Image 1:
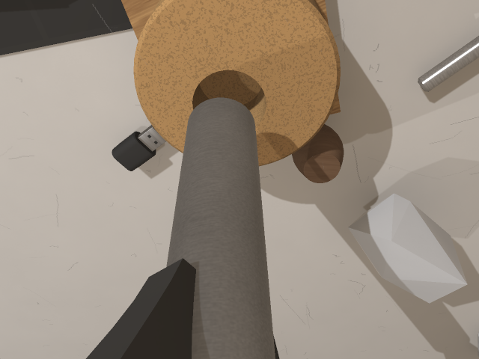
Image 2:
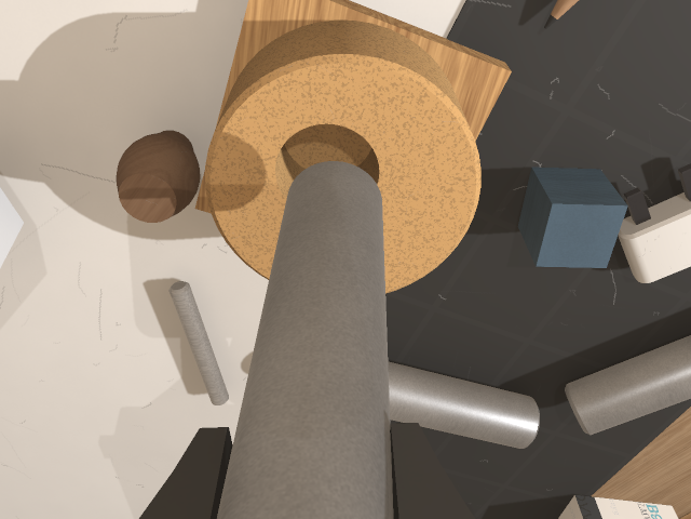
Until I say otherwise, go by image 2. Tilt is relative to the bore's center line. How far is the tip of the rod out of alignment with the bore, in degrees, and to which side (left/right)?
2 degrees, right

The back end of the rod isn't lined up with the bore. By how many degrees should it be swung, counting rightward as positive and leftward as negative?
+2°

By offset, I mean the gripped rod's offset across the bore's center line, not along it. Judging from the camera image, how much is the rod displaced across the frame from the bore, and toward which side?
2 mm toward the right

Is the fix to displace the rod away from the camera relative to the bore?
Yes
